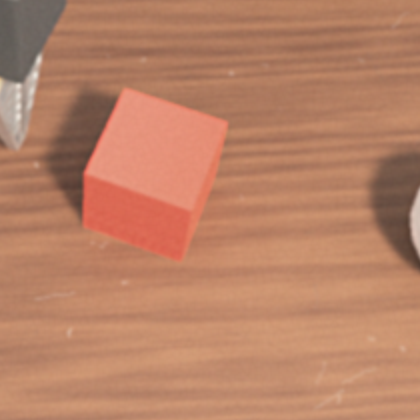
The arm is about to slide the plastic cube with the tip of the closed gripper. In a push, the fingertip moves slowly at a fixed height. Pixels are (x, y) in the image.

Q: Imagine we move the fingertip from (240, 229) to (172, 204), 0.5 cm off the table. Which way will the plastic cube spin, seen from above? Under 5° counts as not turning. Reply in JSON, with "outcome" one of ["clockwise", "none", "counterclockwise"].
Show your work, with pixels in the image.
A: In the image, it goes mostly left.
The center of mass is at (153, 176). Projected to the push's height, it's at (150, 197).
The push's line passes through the center of mass.
Pushing left, through the center of mass, slides it with almost no turn.
Answer: {"outcome": "none"}
